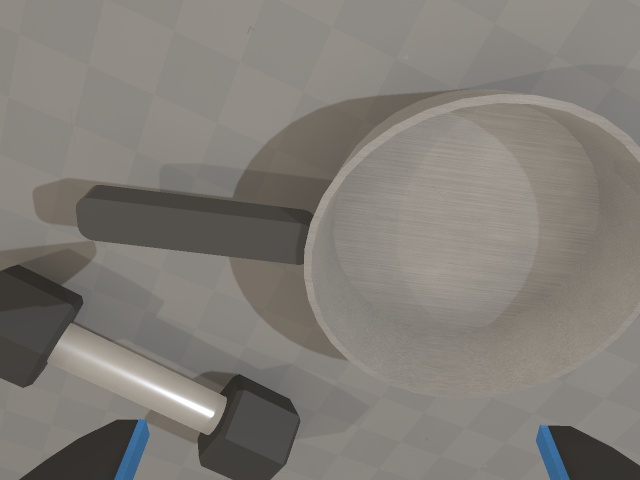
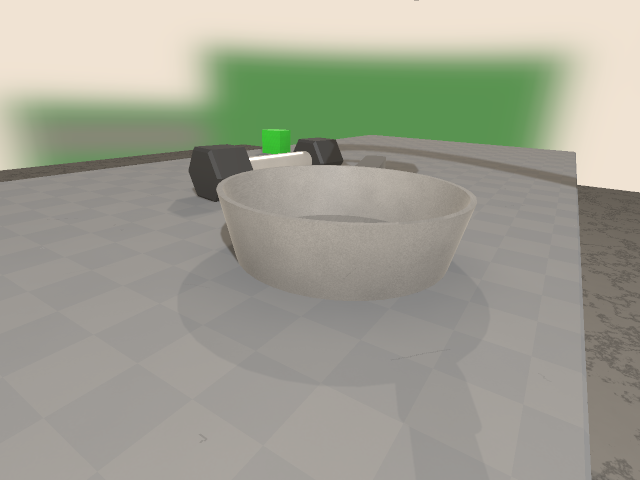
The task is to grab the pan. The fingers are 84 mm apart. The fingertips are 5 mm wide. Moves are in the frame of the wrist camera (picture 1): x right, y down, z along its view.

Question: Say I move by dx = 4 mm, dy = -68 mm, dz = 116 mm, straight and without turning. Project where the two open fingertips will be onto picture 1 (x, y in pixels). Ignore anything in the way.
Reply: (243, 178) and (439, 177)

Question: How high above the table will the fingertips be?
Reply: 38 mm

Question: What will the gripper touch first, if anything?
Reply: Nothing

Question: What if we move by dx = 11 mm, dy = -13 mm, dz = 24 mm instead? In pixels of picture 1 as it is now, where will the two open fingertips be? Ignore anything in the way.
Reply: (217, 347) and (541, 350)

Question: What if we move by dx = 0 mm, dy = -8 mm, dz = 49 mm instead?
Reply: (198, 346) and (472, 348)
